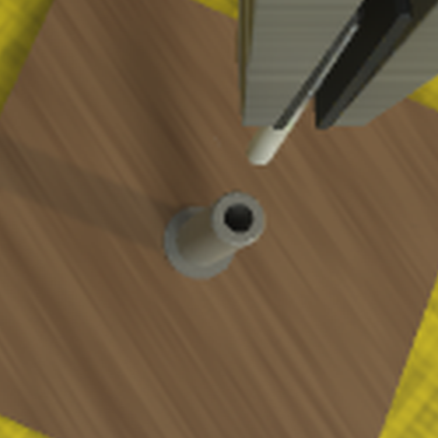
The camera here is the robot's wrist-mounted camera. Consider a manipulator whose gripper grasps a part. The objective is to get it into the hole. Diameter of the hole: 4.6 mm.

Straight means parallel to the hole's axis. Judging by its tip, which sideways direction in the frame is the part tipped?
Right

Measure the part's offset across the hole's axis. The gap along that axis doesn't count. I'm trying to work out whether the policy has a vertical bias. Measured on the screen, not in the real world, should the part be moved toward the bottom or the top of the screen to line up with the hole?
Bottom

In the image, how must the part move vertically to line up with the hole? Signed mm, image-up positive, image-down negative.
-10.1 mm

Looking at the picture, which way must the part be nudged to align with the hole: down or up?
Down

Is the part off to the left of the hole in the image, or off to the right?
It's off to the right.

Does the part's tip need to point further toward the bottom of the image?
No

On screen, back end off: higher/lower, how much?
Higher, 5°

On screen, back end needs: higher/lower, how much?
Lower, 5°
